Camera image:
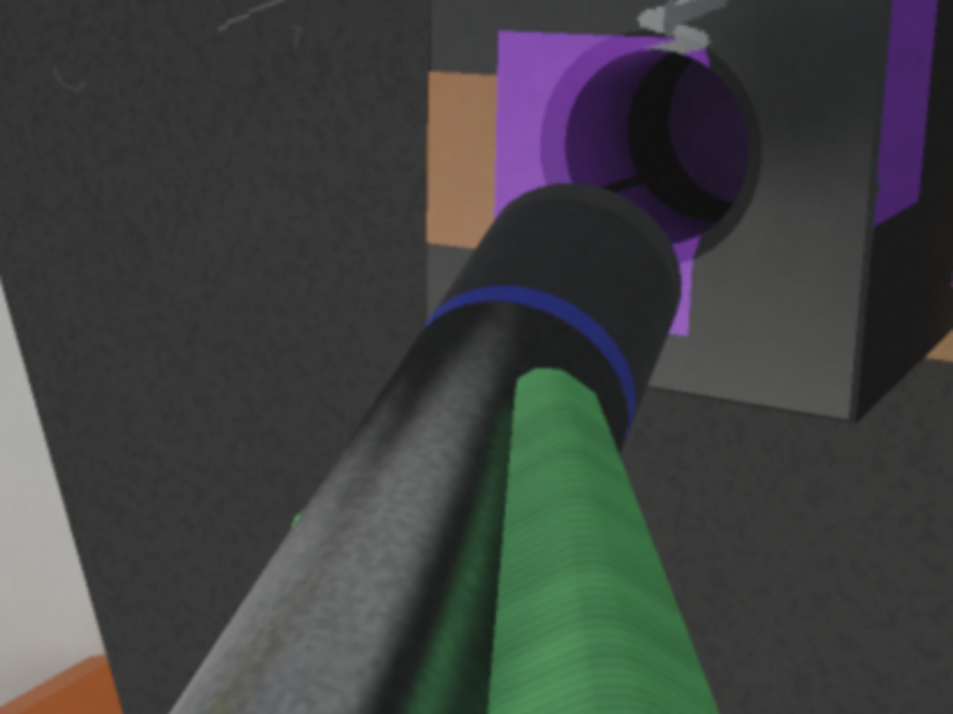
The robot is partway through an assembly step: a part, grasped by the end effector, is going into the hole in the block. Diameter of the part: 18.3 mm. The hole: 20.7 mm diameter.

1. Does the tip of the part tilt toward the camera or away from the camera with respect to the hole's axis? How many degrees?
2° away
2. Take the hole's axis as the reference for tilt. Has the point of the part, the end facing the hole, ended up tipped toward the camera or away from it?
Away from it
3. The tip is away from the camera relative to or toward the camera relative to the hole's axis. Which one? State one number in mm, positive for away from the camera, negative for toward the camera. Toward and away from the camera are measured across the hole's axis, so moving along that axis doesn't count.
-2
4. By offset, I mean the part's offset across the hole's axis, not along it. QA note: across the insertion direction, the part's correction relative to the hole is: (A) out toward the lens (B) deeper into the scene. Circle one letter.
B
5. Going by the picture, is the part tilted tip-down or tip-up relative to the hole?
tip-up
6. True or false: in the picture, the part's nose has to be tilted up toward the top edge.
False
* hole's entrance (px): [646, 150]
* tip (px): [581, 273]
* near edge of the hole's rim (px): [736, 117]
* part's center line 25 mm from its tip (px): [497, 433]
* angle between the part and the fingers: 22°
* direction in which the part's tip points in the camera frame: [0.34, -0.51, 0.78]
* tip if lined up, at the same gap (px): [531, 183]
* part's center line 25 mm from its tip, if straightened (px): [440, 333]
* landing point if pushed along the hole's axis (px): [689, 227]
